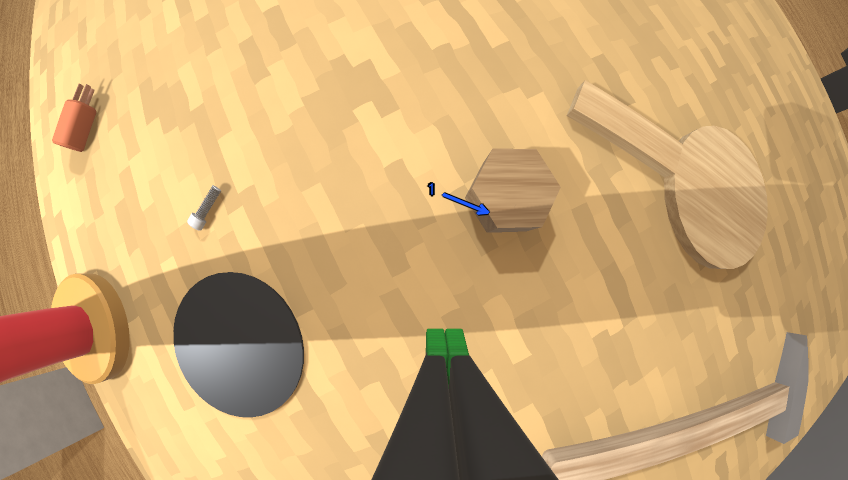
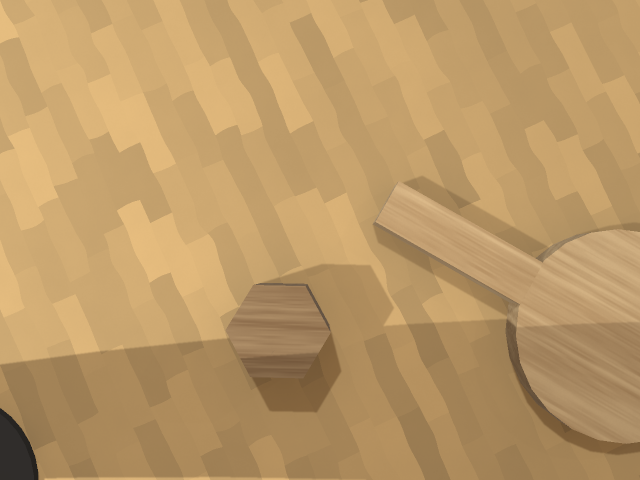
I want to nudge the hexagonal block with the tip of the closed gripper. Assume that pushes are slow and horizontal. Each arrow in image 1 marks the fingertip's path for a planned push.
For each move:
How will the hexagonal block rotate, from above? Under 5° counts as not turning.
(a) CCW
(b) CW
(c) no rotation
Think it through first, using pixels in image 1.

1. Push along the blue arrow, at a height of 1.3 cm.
Center of mass: (510, 192)
Path: (444, 194) to (487, 212)
Looking along the push, its line passes 1.6 cm right of the center of mass.
Pushing on the right turns it counterclockwise.
Answer: a
